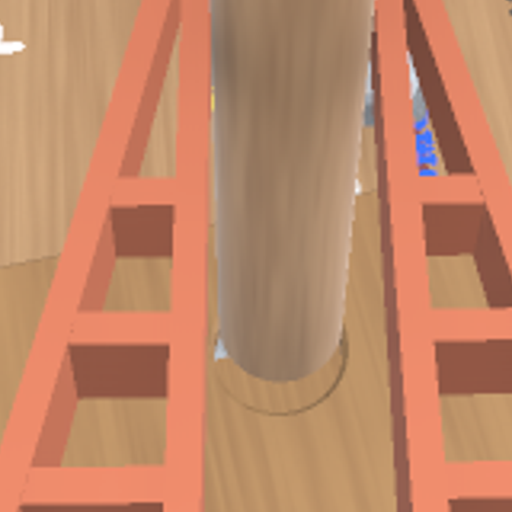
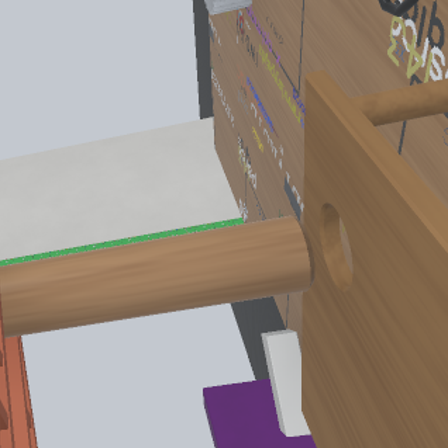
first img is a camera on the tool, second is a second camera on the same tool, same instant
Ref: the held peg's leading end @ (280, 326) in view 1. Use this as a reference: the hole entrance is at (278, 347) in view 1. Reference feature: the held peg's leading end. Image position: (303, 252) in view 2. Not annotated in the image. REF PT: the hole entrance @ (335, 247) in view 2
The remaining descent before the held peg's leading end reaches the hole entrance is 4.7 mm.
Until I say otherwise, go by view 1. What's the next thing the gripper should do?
It's lined up and straight, so guide it straight in.
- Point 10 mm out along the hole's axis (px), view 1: (280, 301)
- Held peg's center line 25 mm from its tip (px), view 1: (284, 197)
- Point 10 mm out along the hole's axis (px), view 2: (268, 258)
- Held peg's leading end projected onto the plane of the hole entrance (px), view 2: (335, 247)
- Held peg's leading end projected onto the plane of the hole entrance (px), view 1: (279, 347)
